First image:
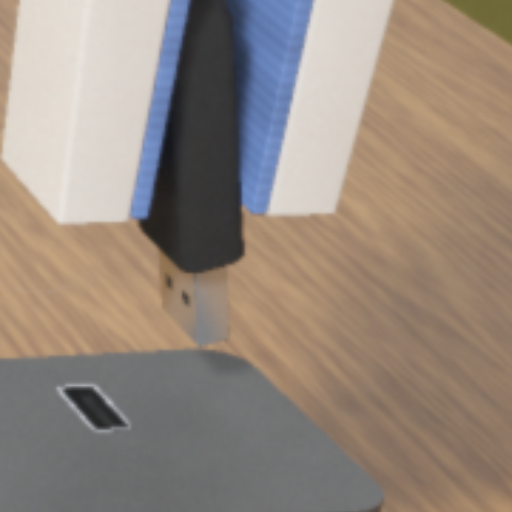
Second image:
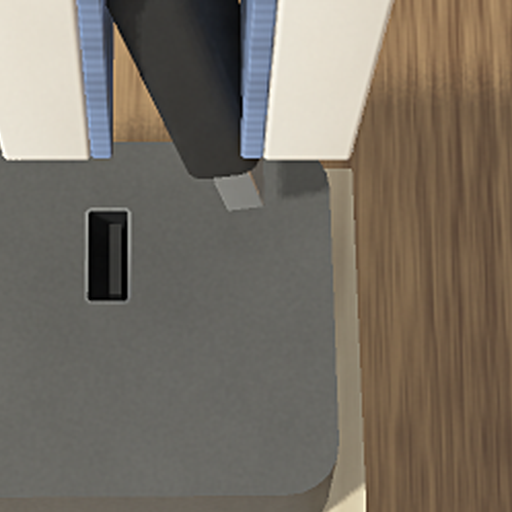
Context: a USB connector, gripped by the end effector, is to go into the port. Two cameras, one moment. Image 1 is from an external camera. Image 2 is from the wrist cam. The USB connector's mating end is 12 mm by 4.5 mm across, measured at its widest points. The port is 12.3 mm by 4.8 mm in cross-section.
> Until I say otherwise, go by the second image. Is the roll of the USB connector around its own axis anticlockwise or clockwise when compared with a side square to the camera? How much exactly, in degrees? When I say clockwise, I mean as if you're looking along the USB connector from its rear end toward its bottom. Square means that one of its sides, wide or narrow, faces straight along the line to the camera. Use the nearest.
20 degrees clockwise
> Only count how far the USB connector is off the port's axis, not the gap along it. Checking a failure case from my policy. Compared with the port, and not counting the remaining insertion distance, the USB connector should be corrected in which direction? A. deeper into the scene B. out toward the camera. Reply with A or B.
B
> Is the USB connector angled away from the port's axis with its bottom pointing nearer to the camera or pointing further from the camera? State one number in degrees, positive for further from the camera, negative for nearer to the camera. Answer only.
1
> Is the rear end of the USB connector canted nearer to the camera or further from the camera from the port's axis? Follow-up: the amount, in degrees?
1 degree nearer
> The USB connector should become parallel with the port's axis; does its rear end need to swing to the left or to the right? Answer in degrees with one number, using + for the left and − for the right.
-14
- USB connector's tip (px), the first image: (195,324)
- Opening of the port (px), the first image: (94,407)
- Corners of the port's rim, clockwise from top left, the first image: (58,388), (92,386), (130,427), (95,430)
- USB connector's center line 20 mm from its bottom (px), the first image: (187,188)
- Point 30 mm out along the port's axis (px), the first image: (130,190)
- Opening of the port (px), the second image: (108,255)
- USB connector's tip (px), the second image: (245,164)
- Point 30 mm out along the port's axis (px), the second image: (97,121)
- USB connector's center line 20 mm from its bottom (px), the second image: (207,74)
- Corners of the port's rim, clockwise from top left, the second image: (88,210), (128,210), (127,301), (87,301)
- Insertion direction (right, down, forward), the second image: [0.00, 0.31, 0.95]
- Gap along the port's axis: 7.4 mm
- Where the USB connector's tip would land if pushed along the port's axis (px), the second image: (243,195)
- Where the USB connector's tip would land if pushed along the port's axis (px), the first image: (186,374)
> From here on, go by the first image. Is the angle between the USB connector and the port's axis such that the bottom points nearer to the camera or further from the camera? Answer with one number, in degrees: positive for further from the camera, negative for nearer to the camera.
7
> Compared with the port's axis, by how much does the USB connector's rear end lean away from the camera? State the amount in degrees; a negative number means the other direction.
-7
